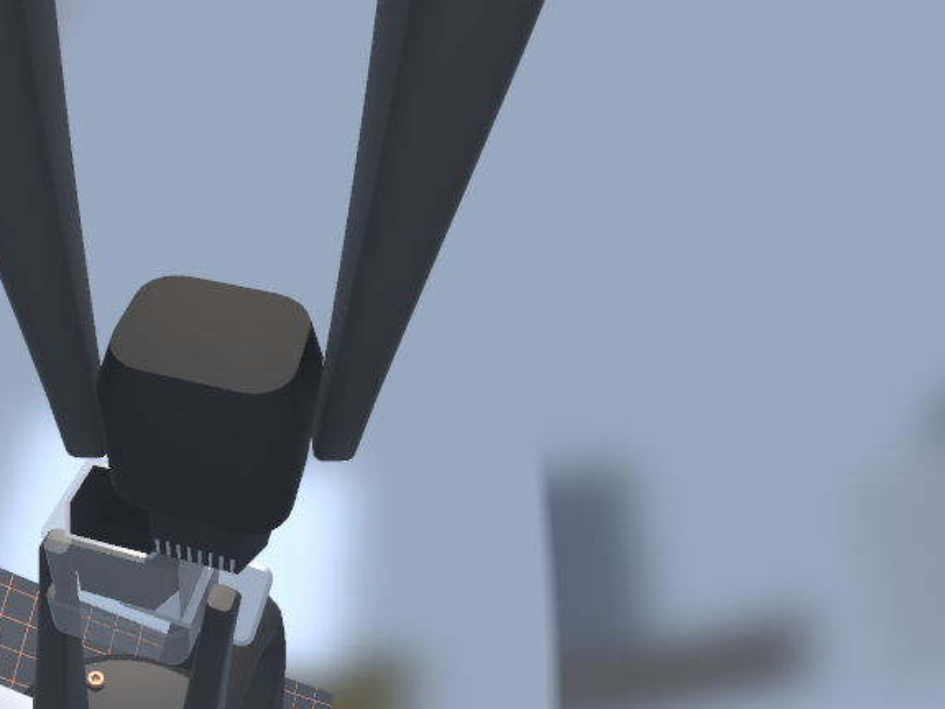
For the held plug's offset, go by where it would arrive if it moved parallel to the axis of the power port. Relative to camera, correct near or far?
Far
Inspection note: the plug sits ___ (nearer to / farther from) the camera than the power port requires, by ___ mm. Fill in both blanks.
Nearer to, 7 mm
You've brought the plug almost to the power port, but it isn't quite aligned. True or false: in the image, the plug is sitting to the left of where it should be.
False
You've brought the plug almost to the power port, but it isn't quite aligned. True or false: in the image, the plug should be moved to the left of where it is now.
True
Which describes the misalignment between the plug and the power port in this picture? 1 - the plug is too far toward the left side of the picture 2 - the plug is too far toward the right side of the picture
2
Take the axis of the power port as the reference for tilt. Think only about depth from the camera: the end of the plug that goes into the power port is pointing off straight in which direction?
Away from the camera
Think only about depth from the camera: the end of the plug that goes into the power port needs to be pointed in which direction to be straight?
Toward the camera
